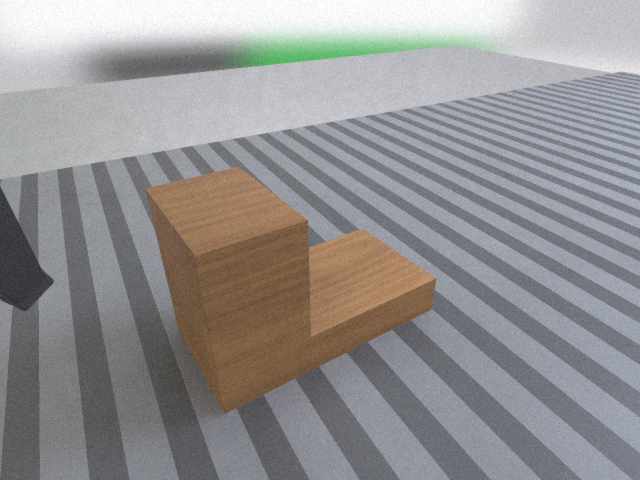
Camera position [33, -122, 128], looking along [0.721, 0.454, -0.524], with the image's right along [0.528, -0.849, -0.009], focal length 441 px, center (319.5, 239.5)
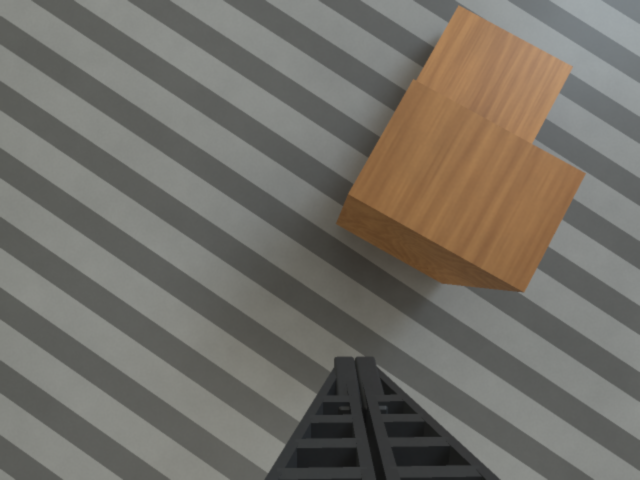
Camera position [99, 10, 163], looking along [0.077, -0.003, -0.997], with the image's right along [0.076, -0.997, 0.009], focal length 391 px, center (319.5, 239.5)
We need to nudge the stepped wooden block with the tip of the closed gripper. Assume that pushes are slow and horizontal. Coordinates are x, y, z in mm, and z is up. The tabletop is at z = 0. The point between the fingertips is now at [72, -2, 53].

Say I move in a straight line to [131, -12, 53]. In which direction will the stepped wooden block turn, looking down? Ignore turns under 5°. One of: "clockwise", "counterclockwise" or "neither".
clockwise

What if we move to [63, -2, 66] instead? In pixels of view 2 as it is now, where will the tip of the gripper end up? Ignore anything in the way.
[356, 427]

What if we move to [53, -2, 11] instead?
[339, 395]
